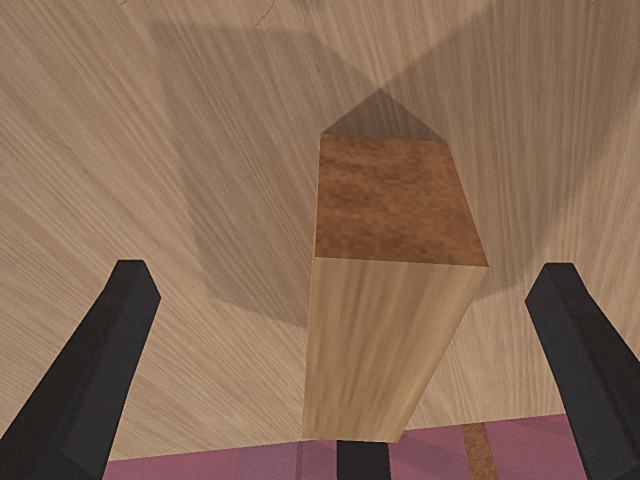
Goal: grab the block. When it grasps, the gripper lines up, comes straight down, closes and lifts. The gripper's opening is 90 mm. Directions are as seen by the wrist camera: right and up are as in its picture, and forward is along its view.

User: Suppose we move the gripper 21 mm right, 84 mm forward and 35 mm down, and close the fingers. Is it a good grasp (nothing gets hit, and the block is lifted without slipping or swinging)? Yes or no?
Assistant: Yes

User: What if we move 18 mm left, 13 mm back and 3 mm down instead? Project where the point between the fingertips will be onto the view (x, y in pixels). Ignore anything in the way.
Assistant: (256, 299)

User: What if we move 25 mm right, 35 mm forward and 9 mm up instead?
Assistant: (412, 242)

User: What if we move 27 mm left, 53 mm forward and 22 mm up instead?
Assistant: (258, 205)

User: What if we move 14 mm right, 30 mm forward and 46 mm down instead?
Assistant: (381, 419)

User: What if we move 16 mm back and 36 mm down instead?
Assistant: (345, 467)

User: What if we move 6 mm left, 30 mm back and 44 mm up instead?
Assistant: (314, 36)

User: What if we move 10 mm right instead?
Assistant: (381, 280)

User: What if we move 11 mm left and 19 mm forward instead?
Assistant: (299, 274)
